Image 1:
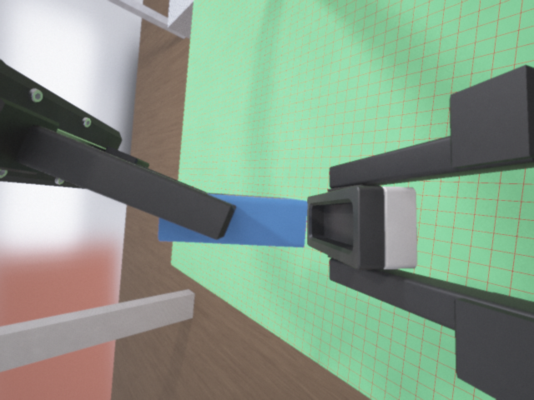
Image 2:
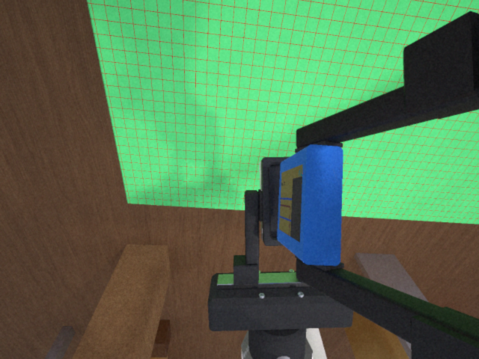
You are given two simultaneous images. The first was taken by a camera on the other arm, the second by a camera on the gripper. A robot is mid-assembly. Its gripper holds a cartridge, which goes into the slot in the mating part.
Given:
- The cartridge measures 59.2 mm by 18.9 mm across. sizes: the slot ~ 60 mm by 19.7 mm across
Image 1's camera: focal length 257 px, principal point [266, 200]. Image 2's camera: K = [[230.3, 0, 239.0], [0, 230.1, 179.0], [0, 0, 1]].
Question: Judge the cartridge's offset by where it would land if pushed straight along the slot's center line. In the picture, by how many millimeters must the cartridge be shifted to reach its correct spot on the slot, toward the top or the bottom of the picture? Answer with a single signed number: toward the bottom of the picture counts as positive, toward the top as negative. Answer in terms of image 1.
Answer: +3 mm
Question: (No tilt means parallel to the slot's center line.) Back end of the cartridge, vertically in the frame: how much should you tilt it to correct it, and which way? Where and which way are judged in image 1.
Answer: 2.8°, down
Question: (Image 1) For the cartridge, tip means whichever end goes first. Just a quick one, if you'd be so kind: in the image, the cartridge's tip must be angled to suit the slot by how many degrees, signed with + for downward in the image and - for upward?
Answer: -2.8°
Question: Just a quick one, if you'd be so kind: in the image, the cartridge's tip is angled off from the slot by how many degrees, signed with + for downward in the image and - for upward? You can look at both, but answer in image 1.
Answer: +2.8°
